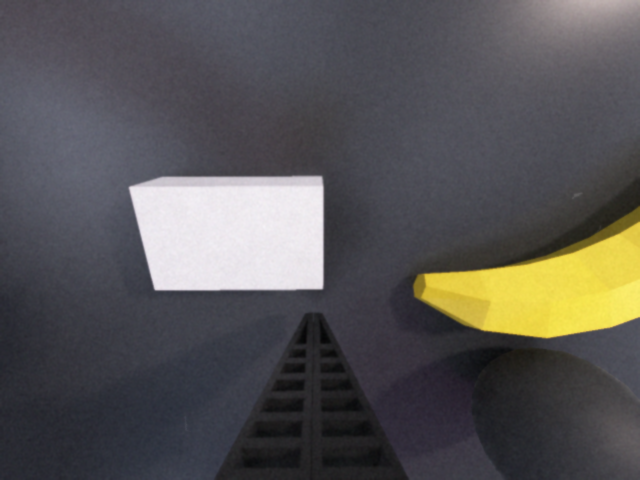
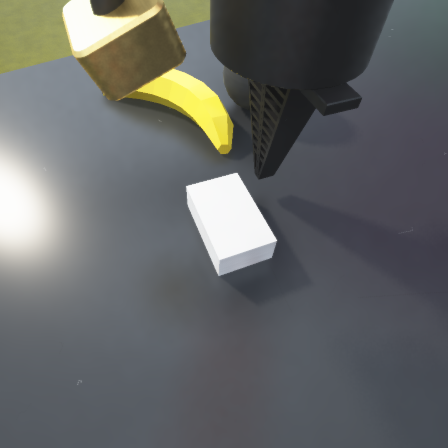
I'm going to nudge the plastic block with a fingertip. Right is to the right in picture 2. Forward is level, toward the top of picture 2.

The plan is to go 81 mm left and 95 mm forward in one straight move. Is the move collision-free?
No
